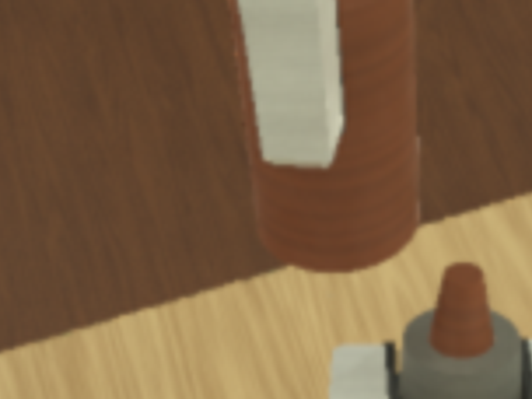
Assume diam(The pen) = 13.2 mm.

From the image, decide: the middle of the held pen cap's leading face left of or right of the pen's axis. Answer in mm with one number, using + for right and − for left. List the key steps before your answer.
Leading end at (338, 220), pen at (463, 273)
Gap along the axis ≈ 2.8 mm
Pushed straight on, it lands at (338, 244)
Its miss has a component of 124.8 px left
Scale that way ≈ 10.17 px/mm
Offset = 124.8 / 10.17 = 12.3 mm
So: -12.3
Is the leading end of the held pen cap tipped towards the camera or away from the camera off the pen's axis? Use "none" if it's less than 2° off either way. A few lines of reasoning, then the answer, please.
If it were straight, the held pen cap would be seen about 58° from end-on
It's seen about 49° from end-on
Its tail end leans 58 - 49 = 9° towards the camera, so its leading end points away from the camera
So: away
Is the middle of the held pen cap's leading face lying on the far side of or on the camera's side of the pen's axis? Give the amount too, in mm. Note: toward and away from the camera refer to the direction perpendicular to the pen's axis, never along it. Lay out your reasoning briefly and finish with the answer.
Leading end at (338, 220), pen at (463, 273)
Gap along the axis ≈ 2.8 mm
Pushed straight on, it lands at (338, 244)
Its miss has a component of 28.7 px away from the camera
Scale that way ≈ 5.63 px/mm
Offset = 28.7 / 5.63 = 5.1 mm
So: far side, 5.1 mm
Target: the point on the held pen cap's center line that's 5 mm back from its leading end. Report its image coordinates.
(335, 181)
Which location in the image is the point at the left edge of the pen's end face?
(443, 273)
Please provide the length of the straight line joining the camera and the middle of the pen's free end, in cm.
15.2 cm
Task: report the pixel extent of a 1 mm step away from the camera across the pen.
5.8
